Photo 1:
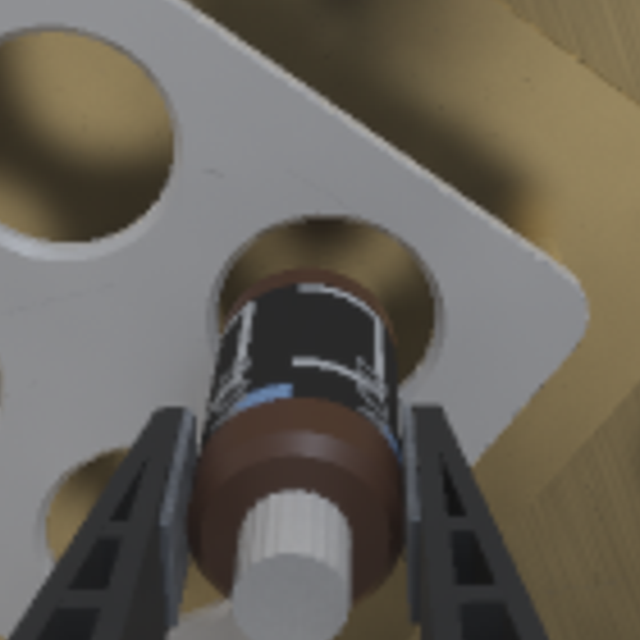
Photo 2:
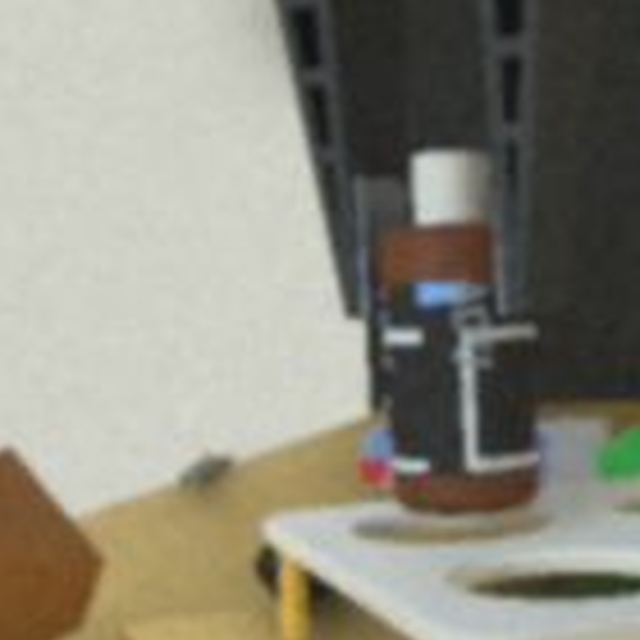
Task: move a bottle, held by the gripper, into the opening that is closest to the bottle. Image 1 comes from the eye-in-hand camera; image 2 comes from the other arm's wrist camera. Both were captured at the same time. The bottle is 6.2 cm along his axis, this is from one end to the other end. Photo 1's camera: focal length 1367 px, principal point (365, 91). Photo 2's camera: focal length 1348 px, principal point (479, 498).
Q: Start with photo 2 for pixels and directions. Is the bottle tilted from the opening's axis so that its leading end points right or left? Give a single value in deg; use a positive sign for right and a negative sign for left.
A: 0
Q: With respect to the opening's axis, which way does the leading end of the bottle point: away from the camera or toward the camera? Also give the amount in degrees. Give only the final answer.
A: 0°
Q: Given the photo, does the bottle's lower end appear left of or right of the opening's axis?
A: Right
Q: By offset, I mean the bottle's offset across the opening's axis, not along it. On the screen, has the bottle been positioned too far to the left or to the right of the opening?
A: It has been positioned too far to the right.
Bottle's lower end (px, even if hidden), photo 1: (308, 341)
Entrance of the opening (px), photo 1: (326, 324)
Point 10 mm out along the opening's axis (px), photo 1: (324, 355)
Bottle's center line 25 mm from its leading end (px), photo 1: (302, 426)
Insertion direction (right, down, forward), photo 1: [-0.01, -0.30, 0.95]
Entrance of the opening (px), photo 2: (452, 524)
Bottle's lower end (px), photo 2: (466, 505)
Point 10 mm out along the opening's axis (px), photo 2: (449, 470)
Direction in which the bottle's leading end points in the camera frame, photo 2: [0.04, 0.99, 0.15]
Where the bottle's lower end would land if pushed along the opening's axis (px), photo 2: (467, 524)
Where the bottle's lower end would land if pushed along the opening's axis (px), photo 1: (309, 330)
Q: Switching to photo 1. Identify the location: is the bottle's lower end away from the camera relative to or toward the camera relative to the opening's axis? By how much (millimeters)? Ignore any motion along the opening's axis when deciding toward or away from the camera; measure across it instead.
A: 1.2 mm away
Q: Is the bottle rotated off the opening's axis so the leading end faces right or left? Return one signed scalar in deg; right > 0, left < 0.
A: 0
